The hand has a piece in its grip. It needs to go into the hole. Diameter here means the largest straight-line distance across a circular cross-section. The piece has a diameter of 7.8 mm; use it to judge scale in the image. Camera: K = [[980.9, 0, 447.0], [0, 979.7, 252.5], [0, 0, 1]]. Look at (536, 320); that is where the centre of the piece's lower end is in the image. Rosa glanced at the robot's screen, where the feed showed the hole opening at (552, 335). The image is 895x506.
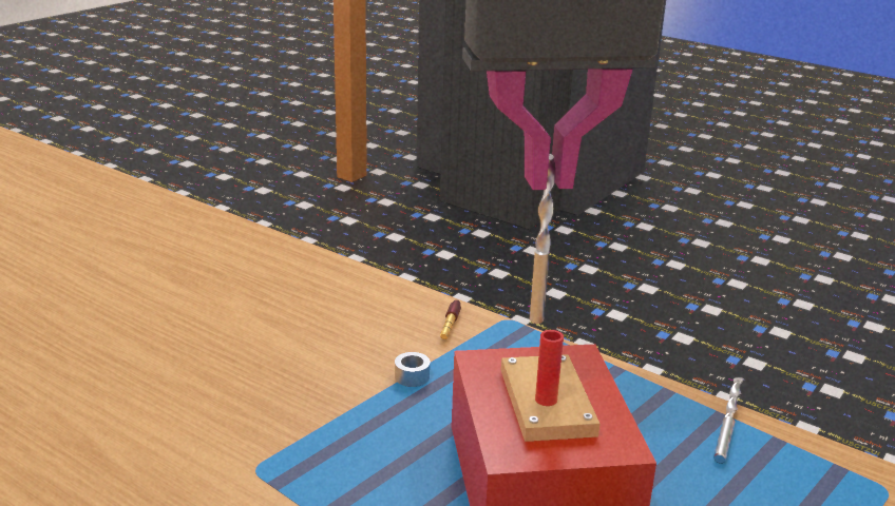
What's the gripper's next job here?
Move the piece 9.2 mm right and 6.3 mm to the near side. Then guide it straight in.
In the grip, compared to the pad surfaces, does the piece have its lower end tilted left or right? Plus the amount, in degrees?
0 deg
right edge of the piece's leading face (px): (542, 321)
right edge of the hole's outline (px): (560, 336)
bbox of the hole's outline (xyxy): [543, 331, 560, 340]
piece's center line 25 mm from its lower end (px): (539, 280)
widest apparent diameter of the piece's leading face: 11 px
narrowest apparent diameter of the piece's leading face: 6 px
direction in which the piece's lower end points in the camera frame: [-0.03, 0.89, 0.45]
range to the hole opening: 53.9 cm
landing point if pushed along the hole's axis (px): (535, 328)
